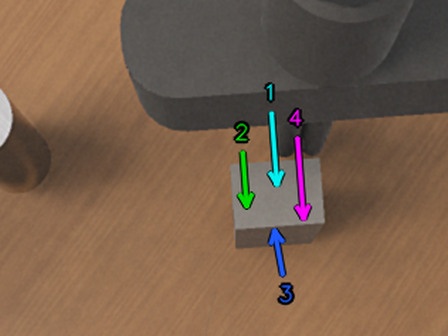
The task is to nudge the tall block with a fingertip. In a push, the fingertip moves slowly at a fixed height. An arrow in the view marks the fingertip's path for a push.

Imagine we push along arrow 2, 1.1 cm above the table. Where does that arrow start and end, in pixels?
From [242, 152] to [246, 206]

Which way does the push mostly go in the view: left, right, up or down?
down

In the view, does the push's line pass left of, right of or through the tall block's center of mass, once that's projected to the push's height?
Left of it

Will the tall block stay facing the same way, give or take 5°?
No.
